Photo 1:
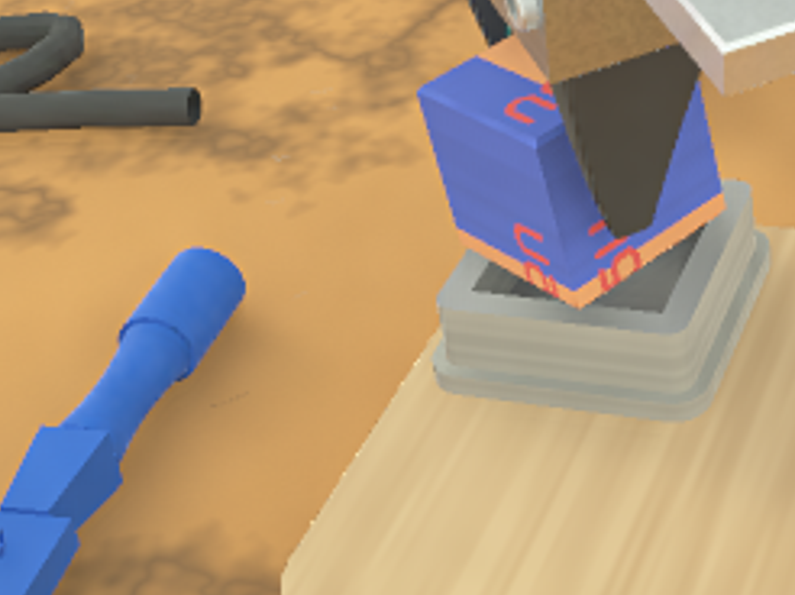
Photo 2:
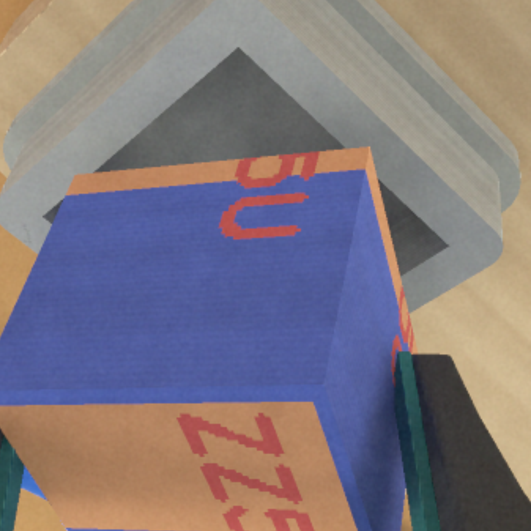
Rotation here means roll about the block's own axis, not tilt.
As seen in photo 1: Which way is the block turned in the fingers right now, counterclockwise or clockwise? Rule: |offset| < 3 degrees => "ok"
counterclockwise
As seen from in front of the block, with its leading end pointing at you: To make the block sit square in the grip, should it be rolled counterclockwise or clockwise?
counterclockwise
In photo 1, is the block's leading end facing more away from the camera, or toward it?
away
